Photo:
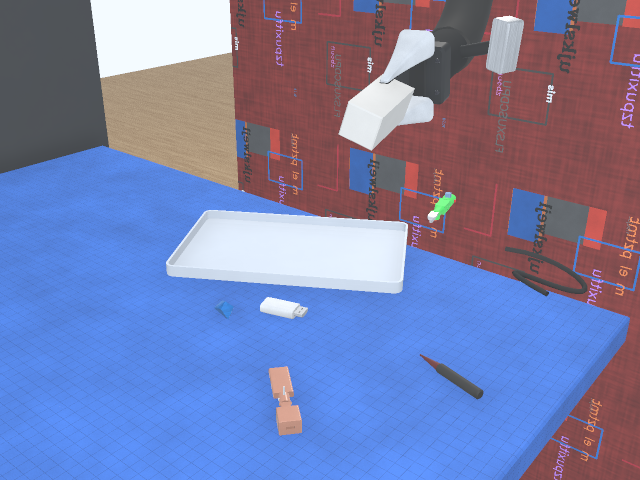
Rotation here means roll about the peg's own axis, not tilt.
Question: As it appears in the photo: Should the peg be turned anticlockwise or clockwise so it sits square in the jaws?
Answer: anticlockwise

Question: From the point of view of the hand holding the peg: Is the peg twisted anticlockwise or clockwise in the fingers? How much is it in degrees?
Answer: anticlockwise, 20 degrees

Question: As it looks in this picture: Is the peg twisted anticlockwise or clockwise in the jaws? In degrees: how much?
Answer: clockwise, 20 degrees
